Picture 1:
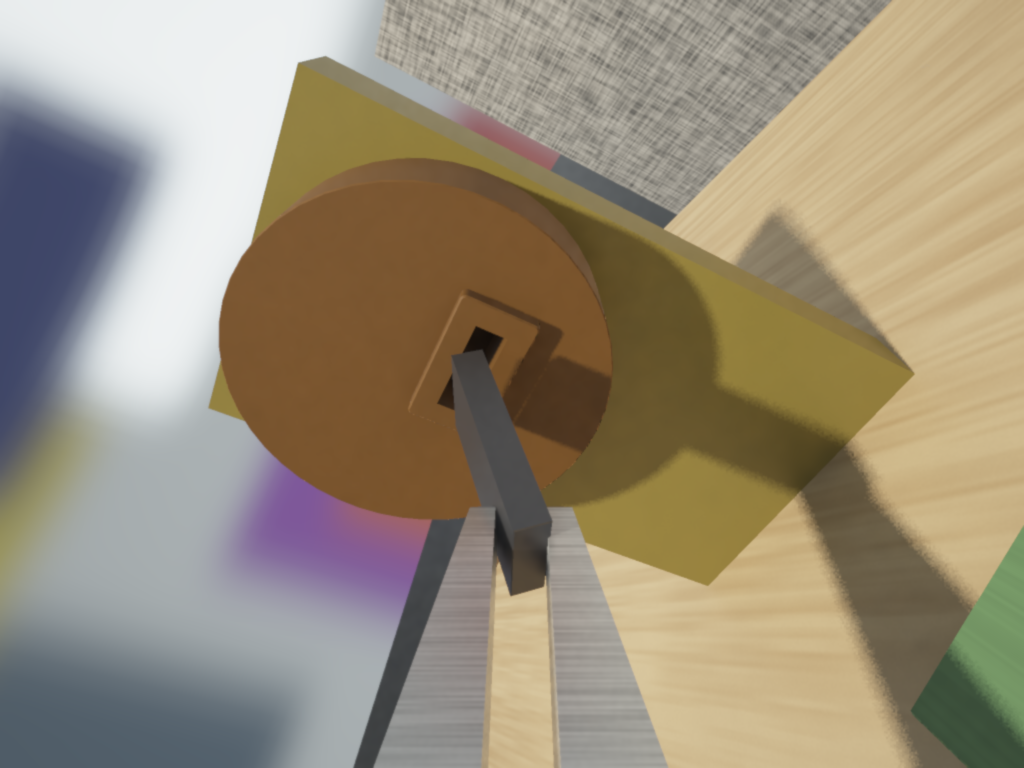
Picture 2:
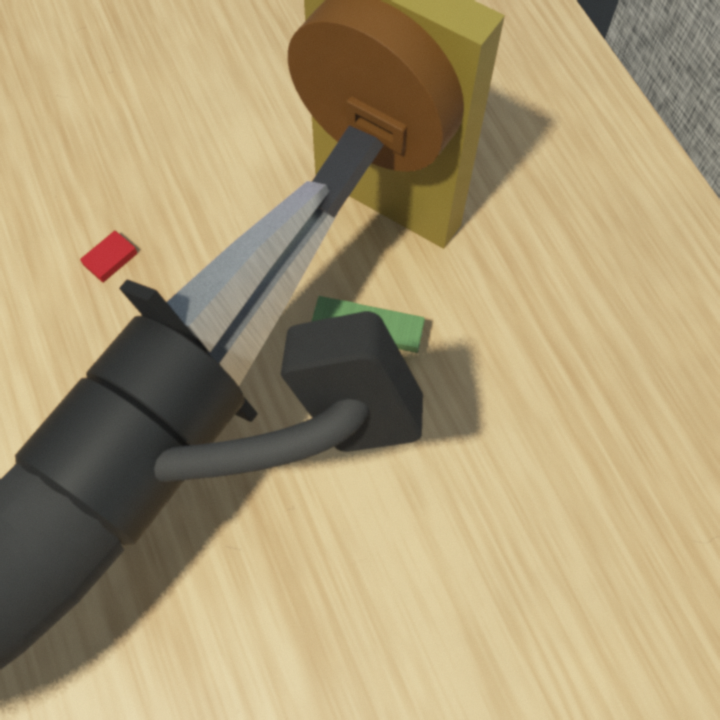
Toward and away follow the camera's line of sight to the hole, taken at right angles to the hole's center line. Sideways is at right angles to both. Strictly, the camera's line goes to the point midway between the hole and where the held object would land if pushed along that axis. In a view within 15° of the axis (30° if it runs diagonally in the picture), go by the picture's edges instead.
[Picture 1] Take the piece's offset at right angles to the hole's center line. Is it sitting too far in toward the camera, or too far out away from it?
Too far out away from it

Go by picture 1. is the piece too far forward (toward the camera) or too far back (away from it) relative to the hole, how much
too far back, 0.9 mm

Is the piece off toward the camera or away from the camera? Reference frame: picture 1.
away from the camera

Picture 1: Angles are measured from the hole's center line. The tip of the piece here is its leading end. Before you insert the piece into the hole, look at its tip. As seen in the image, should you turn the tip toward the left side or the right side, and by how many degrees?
The right side, 19 degrees

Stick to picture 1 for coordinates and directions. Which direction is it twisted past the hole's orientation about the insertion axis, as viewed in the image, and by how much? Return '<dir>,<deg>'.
counterclockwise,26

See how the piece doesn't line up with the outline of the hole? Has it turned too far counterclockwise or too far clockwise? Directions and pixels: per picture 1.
counterclockwise

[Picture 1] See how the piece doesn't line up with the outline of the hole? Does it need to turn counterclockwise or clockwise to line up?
clockwise

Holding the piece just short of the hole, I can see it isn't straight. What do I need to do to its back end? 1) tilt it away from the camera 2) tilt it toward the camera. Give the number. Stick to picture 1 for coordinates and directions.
2

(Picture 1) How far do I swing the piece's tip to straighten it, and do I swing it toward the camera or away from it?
10°, away from the camera
